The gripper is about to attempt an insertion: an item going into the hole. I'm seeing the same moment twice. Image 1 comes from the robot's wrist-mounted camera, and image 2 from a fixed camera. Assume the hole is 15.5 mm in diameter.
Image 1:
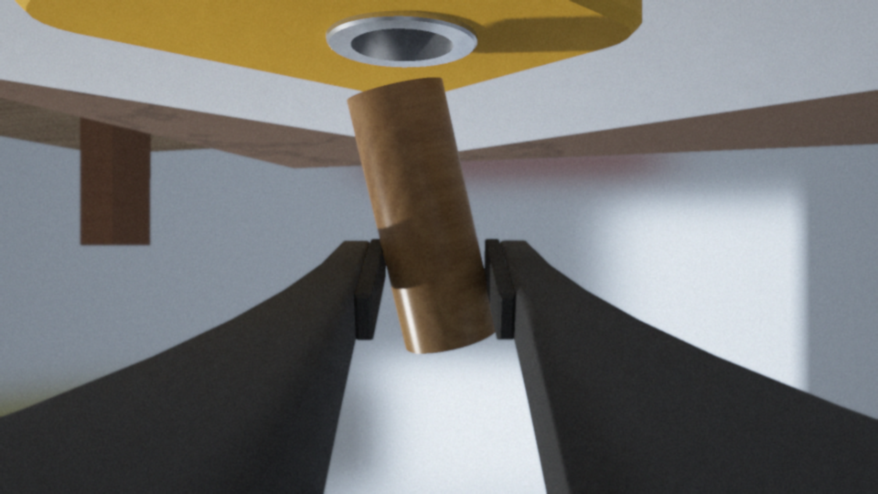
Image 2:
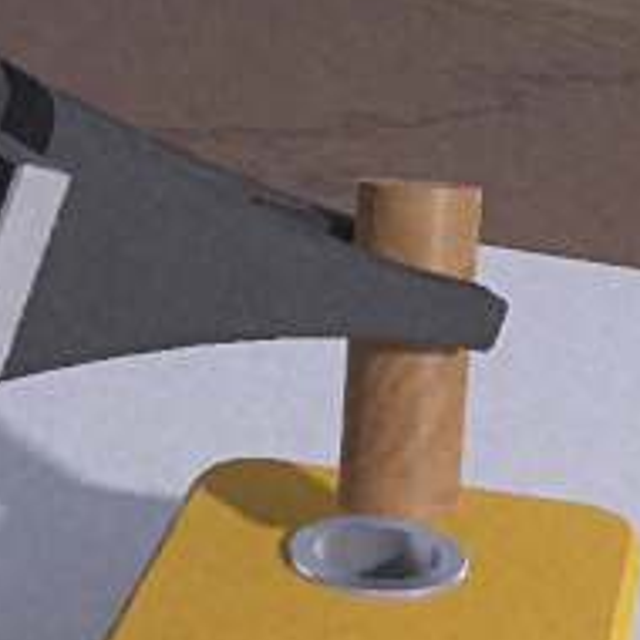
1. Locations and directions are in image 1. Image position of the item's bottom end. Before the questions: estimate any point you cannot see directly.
(394, 90)
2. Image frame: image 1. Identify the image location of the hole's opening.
(402, 46)
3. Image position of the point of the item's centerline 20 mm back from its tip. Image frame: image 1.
(423, 217)
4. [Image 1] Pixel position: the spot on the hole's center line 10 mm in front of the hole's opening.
(402, 112)
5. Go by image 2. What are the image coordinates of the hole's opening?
(377, 552)
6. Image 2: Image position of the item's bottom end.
(397, 508)
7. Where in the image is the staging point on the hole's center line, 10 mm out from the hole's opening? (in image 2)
(384, 478)
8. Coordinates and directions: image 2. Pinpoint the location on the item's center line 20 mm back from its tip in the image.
(408, 346)
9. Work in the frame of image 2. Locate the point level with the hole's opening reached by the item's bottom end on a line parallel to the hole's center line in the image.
(393, 554)
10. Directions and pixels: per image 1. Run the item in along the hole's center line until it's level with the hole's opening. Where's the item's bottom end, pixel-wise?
(394, 49)
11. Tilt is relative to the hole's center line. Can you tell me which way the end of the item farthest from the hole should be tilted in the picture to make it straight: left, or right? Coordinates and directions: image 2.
Right
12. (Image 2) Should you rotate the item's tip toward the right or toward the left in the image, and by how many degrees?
Toward the left, 2°
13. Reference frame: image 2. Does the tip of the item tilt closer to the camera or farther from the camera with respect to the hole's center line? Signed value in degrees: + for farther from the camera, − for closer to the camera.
-15
